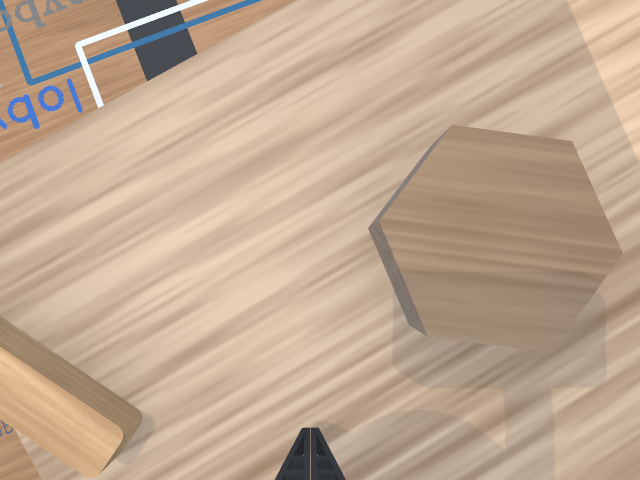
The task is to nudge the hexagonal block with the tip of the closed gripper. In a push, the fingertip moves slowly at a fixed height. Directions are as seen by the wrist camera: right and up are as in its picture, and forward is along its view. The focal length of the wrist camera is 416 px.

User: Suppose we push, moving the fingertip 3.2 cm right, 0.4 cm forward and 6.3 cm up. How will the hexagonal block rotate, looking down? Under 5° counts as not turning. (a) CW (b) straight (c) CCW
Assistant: a
